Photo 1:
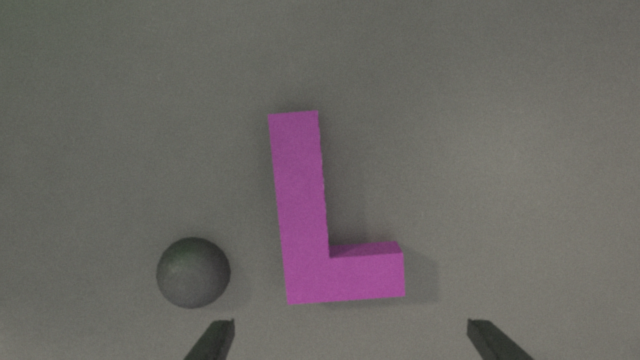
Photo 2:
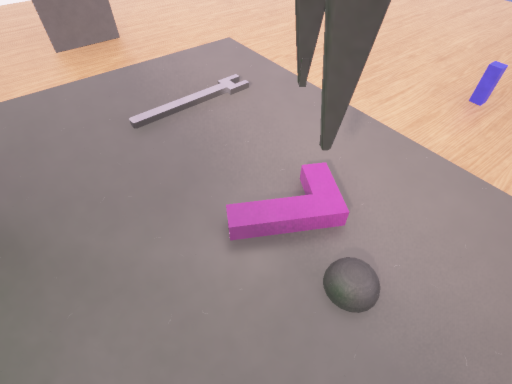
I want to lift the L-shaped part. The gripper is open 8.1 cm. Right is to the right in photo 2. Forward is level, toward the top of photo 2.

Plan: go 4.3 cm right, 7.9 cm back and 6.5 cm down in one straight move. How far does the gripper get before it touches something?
All the way
